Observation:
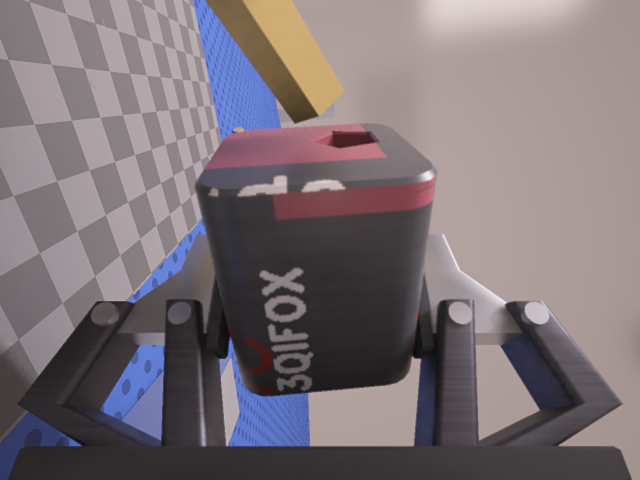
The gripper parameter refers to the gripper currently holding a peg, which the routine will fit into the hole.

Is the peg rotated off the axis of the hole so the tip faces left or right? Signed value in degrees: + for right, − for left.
30
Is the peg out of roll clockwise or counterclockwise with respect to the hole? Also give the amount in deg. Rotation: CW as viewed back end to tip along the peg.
counterclockwise, 12°
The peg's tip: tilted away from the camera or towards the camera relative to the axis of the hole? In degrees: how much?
away, 12°
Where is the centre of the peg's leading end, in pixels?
[318, 104]
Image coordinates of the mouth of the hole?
[346, 138]
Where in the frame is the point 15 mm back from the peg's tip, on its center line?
[269, 29]
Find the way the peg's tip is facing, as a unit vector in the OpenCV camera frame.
[0.55, 0.62, 0.56]
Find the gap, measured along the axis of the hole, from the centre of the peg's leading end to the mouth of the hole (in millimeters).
7.0 mm
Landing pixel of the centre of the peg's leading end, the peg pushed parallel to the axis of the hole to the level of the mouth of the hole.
[320, 140]
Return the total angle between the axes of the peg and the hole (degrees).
33°
